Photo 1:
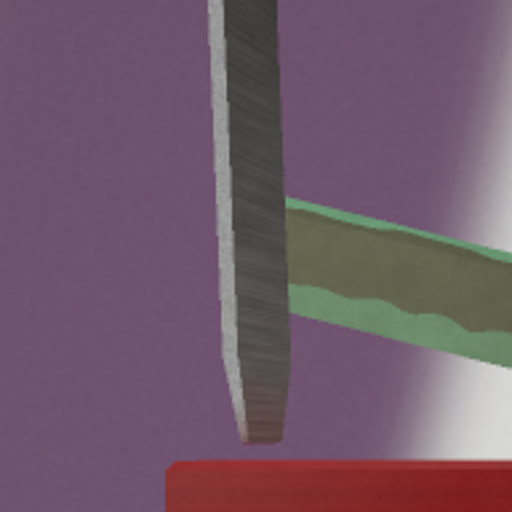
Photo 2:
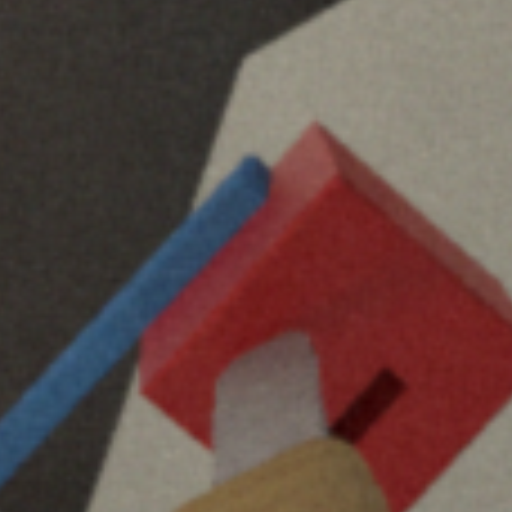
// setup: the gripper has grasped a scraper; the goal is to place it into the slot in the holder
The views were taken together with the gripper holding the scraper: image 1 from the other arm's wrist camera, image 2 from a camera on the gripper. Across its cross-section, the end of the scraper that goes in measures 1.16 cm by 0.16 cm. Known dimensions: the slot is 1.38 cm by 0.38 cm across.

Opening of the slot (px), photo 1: x=408, y=459
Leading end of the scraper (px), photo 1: x=262, y=442
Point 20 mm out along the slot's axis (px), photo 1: x=407, y=255
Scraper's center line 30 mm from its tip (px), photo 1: x=249, y=133
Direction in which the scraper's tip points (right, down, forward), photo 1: [0.04, 1.00, 0.03]
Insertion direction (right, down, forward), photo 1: [0.00, 1.00, 0.03]
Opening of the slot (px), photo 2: x=358, y=418
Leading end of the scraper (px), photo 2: x=263, y=348
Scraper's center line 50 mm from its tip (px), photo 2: x=271, y=471
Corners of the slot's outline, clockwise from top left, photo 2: x=385, y=365, x=409, y=385, x=330, y=471, x=306, y=451
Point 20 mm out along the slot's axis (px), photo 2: x=373, y=470
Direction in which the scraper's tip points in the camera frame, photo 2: [-0.05, -0.23, 0.97]
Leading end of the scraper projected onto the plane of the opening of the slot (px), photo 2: x=263, y=344
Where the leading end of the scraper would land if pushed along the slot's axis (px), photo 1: x=262, y=460
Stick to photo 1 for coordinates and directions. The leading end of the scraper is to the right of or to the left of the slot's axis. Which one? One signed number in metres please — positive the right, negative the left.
-0.0143
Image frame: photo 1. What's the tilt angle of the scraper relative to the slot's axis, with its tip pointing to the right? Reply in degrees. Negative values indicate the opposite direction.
2.0
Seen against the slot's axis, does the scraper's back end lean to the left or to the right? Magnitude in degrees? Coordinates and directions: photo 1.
Left, 2.0 degrees
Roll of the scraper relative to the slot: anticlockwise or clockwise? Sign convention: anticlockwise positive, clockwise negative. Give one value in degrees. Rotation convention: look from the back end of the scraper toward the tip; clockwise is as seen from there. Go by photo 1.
-20.5
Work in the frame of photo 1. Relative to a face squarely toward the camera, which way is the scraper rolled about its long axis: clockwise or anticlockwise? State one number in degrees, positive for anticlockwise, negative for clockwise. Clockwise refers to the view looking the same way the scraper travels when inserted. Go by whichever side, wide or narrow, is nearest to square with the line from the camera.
-26.8
